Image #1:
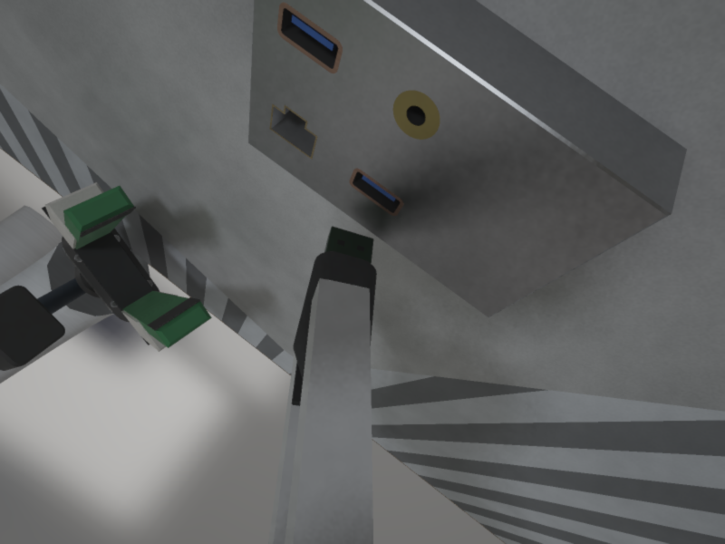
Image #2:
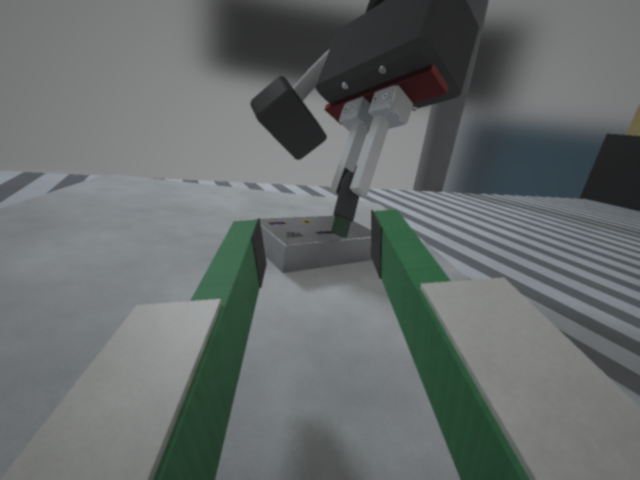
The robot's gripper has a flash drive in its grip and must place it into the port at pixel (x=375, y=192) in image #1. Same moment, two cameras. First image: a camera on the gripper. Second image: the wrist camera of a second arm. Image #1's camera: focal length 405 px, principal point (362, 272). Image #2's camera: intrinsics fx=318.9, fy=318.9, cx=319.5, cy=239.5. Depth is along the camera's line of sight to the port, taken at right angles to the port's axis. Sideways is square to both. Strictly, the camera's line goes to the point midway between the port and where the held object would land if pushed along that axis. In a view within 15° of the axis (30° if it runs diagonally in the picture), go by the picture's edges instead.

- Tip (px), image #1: (350, 237)
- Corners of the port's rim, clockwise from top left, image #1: (357, 170), (400, 202), (393, 213), (351, 183)
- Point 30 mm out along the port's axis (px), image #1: (302, 280)
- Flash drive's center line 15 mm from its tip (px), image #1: (344, 276)
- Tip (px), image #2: (338, 235)
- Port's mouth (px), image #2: (324, 232)
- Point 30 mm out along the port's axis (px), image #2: (330, 191)
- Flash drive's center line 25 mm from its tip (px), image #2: (347, 200)
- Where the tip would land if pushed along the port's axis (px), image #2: (337, 241)
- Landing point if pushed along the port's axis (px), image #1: (358, 227)

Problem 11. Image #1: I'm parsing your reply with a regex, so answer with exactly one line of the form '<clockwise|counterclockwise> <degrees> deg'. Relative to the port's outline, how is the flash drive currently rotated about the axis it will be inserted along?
counterclockwise 5 deg

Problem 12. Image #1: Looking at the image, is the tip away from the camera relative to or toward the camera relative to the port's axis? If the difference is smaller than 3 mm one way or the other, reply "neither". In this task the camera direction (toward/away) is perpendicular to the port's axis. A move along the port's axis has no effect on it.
Away

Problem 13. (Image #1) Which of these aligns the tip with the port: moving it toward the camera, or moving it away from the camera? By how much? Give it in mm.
Toward, 16 mm

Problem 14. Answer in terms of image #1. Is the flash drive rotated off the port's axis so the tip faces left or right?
Left

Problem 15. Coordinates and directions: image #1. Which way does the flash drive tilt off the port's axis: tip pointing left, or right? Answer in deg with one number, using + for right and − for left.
-18

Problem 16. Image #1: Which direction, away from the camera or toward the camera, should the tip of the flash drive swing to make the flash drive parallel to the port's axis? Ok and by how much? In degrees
Toward, 22°
